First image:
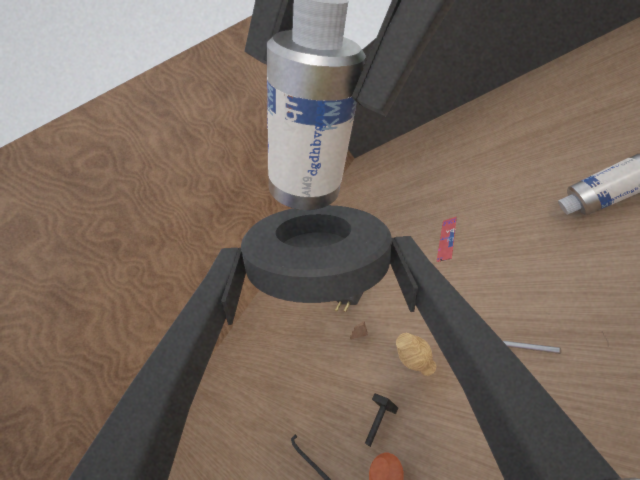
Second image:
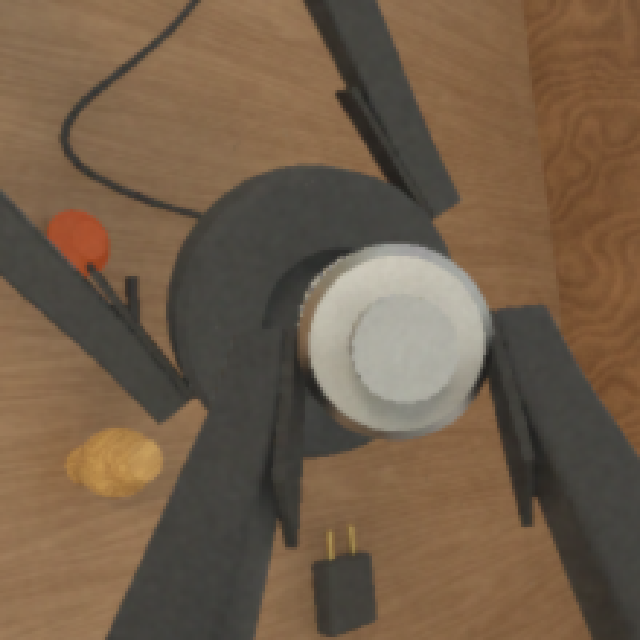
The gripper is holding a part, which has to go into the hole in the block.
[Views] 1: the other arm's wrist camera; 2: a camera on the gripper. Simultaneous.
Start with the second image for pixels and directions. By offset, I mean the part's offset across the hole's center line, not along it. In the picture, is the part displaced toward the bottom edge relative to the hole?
No
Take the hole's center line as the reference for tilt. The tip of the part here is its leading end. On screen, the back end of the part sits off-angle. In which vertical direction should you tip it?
Down
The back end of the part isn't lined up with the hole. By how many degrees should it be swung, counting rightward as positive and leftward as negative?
+17°
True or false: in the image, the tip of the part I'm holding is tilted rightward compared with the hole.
True
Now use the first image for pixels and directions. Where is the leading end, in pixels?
(303, 190)
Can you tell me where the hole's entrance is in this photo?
(313, 229)
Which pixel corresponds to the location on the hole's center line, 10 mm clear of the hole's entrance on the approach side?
(312, 211)
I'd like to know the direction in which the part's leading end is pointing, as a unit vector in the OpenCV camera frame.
[-0.11, 0.69, 0.72]
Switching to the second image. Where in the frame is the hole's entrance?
(337, 324)
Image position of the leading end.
(370, 323)
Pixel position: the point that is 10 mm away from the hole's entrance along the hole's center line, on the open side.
(350, 333)
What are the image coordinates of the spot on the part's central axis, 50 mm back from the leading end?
(391, 339)
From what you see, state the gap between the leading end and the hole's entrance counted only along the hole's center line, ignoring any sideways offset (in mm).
23 mm
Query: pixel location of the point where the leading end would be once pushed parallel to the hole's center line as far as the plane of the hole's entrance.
(337, 303)
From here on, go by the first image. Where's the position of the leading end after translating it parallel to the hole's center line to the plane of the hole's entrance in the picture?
(307, 233)
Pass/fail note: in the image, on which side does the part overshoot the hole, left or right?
Left
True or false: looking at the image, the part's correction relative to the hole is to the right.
True
